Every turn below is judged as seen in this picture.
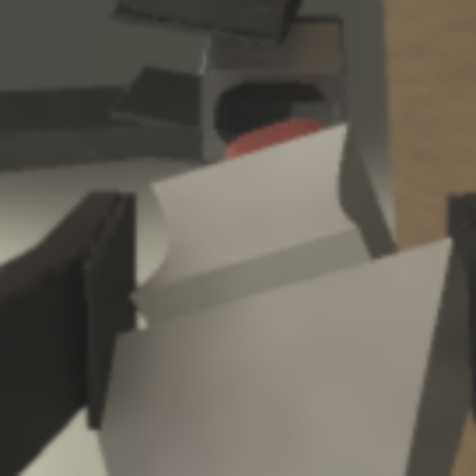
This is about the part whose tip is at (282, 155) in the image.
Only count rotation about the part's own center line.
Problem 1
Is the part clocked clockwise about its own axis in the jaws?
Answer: no

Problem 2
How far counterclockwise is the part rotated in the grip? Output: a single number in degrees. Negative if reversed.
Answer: 20.1
